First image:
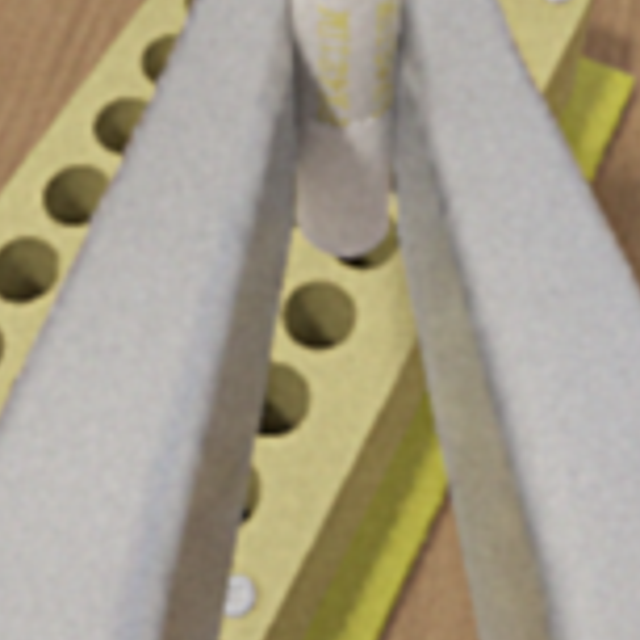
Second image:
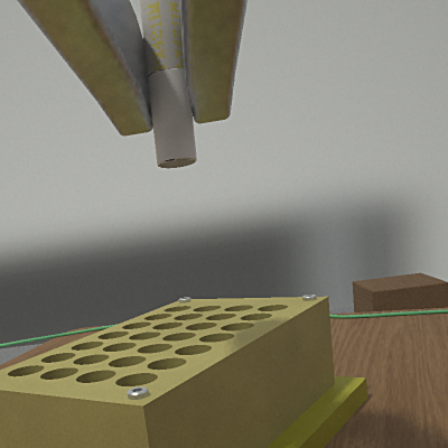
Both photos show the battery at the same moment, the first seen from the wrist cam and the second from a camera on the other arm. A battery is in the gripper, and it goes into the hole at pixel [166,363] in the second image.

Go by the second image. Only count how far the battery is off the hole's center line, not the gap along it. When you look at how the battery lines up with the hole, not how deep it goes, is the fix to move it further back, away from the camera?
Yes
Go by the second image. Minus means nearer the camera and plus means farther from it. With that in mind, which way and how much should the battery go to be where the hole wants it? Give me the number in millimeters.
+2 mm
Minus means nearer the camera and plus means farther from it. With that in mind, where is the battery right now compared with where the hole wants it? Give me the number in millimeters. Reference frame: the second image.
-2 mm
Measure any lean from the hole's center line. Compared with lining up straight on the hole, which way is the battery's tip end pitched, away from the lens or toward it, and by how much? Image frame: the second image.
Toward the lens, 8°
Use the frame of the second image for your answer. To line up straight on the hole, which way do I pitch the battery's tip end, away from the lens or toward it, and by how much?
Away from the lens, 8°
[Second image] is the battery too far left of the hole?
no
